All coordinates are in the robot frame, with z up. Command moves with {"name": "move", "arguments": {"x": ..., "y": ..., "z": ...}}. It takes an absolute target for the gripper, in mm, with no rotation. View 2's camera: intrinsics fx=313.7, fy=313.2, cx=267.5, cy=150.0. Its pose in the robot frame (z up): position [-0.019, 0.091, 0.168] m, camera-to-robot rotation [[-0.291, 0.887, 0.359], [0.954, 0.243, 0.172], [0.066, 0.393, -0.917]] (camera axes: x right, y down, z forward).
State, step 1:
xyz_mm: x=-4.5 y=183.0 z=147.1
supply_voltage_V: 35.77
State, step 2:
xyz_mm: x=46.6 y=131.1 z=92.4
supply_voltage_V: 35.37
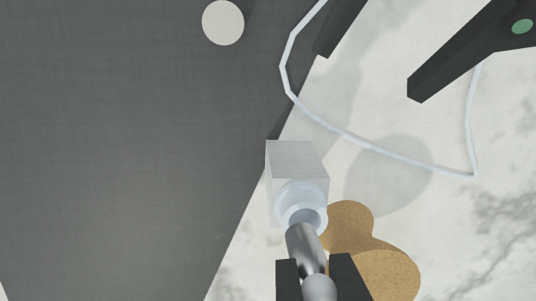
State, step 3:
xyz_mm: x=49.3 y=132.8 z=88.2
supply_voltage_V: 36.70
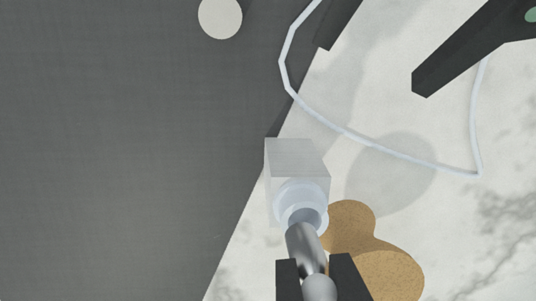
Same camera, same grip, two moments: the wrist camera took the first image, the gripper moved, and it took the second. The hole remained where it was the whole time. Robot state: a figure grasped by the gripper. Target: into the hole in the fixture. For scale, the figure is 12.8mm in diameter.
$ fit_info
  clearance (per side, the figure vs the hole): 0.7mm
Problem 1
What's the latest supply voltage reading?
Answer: 36.70 V

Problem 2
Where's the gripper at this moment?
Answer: x=49.3 y=132.8 z=88.2

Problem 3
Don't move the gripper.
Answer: {"name": "move", "arguments": {"x": 49.3, "y": 132.8, "z": 88.2}}

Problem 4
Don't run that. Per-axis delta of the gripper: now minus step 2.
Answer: x=2.7 y=1.7 z=-4.2
